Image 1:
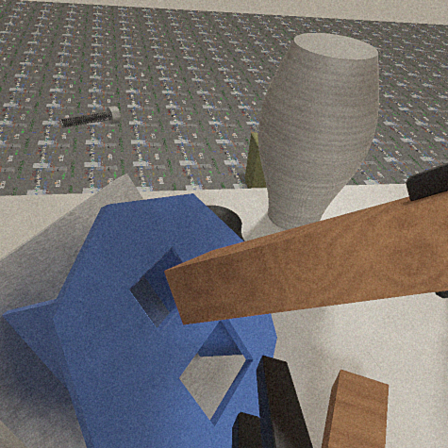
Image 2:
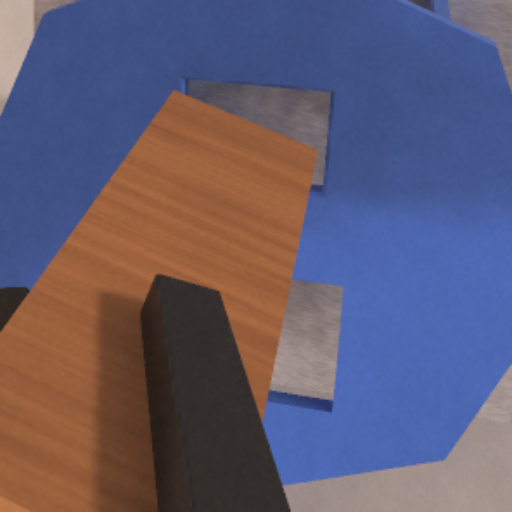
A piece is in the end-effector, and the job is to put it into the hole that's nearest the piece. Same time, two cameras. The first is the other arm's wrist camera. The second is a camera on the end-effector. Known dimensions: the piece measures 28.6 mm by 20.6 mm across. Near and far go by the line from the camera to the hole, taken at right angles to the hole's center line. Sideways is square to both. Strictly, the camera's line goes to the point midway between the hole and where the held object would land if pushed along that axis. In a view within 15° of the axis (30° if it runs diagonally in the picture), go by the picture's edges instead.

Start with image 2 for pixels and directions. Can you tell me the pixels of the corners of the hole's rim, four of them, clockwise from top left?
(184, 80), (330, 93), (322, 193), (180, 177)

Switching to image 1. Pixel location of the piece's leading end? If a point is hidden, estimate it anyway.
(198, 285)

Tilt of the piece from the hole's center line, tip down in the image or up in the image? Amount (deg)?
0°

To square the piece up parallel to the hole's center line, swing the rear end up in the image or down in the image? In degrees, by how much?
0°

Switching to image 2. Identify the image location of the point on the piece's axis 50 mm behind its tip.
(176, 277)

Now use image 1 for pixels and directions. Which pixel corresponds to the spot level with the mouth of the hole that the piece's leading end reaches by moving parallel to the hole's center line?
(163, 292)

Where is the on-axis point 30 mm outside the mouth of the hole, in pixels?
(220, 277)

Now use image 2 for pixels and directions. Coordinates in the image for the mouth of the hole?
(253, 136)

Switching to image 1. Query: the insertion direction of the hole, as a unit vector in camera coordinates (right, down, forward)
[-0.75, 0.15, 0.64]

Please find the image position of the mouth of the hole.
(166, 288)

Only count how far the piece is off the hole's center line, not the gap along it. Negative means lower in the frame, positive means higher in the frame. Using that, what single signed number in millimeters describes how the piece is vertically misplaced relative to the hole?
-1.2 mm

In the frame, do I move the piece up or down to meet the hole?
up

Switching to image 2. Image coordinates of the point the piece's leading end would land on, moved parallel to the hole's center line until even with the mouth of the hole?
(240, 134)

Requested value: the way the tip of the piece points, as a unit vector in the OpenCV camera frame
[0.28, -0.27, 0.92]

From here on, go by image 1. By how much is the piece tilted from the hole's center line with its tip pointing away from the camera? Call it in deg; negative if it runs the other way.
-1

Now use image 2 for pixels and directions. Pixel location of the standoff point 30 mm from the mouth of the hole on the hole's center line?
(231, 186)

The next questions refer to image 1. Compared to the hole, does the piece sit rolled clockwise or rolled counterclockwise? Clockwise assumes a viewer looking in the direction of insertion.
Clockwise

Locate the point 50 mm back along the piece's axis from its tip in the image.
(316, 260)

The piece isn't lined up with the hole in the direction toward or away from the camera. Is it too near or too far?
Too near

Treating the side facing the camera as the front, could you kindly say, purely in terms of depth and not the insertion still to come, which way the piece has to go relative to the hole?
Toward the back

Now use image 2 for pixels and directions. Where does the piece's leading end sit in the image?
(224, 167)

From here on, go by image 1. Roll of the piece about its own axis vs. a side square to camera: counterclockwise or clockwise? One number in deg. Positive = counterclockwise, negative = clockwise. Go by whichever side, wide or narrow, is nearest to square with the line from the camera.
+11
